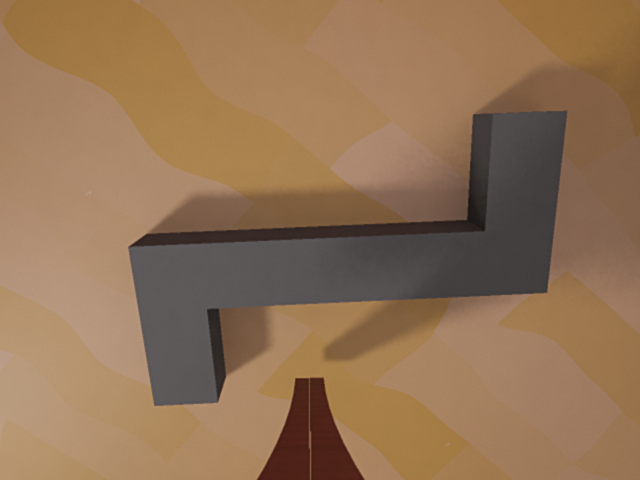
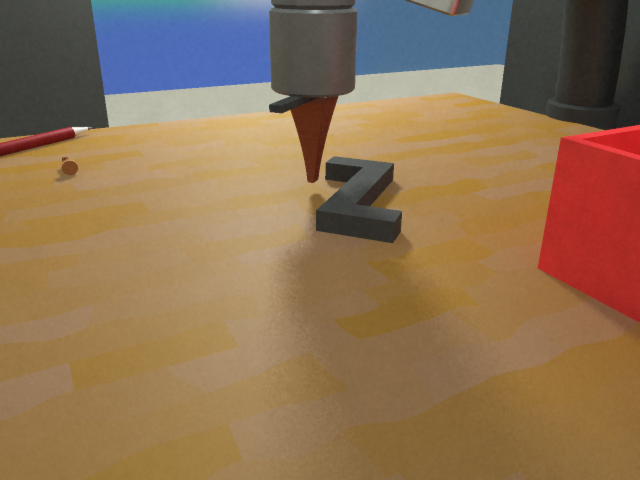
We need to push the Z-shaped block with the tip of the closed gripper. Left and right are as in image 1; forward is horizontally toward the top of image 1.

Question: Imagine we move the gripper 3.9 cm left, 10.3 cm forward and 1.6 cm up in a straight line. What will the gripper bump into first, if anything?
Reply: The Z-shaped block
